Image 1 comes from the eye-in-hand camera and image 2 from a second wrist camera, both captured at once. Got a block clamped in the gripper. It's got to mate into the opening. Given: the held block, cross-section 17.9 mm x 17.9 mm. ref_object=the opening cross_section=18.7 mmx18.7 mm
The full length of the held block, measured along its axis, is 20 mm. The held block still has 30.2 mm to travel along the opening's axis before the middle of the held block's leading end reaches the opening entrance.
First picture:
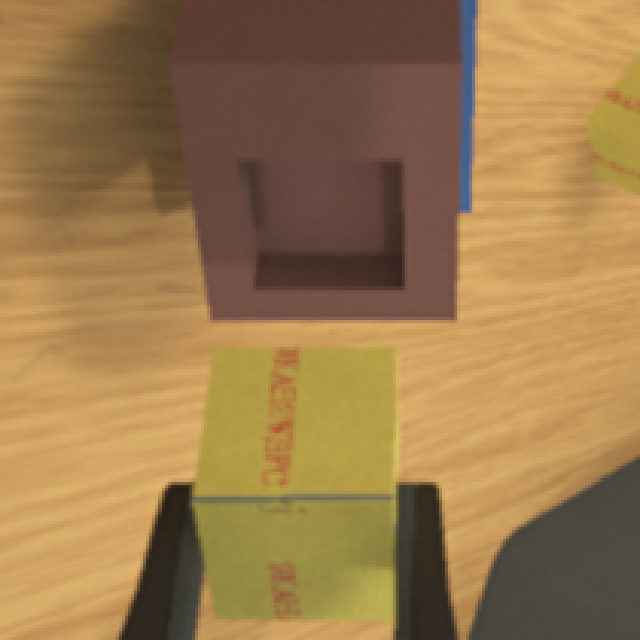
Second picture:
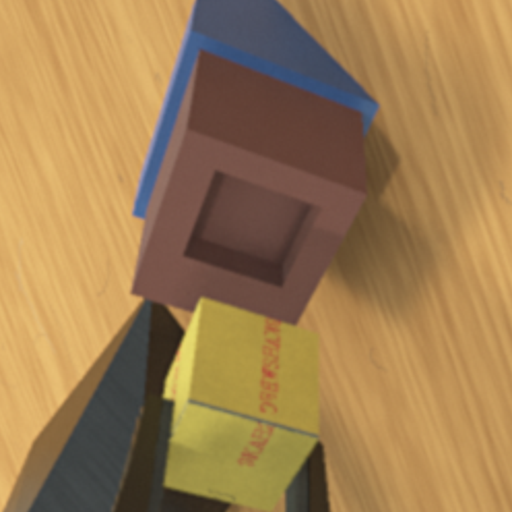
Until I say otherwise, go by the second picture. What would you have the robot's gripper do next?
It's lined up and straight, so slide it straight in.

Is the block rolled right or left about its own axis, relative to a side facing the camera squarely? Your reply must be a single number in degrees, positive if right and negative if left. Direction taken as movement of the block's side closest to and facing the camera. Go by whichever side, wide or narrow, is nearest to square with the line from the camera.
16

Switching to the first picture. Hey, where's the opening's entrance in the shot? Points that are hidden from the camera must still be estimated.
(325, 228)

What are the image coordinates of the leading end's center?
(311, 411)

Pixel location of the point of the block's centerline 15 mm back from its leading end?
(303, 522)

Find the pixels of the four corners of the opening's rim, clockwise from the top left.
(236, 160), (403, 160), (405, 289), (253, 289)

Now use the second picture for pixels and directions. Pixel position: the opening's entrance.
(250, 232)

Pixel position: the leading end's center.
(240, 356)

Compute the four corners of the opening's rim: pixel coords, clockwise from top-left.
(215, 169), (322, 207), (281, 287), (182, 256)

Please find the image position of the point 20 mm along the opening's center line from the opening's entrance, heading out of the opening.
(244, 311)

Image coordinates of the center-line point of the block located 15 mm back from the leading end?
(234, 432)

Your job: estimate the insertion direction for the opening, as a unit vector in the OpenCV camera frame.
[0.00, -0.76, 0.65]

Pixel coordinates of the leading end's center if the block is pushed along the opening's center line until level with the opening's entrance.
(250, 232)

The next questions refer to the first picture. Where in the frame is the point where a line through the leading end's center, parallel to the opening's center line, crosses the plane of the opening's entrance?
(325, 228)
